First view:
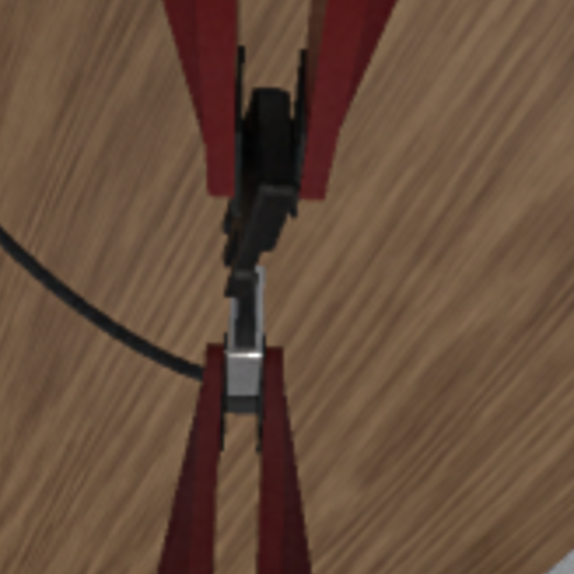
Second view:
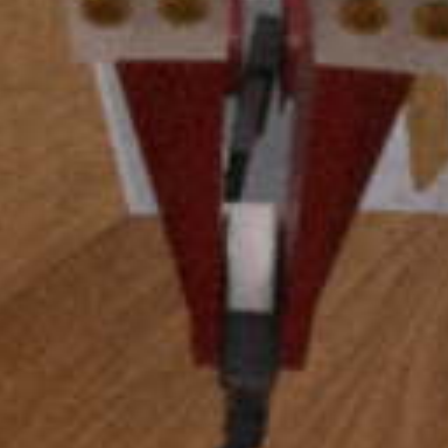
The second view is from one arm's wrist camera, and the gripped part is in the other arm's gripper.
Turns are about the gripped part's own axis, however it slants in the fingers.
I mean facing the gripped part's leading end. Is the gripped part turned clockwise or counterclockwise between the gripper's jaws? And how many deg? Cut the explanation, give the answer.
Clockwise, 4 degrees
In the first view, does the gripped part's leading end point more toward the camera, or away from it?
Away
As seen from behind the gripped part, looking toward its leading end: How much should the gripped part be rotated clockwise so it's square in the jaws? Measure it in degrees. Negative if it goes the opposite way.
+4
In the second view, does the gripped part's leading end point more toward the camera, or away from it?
Toward
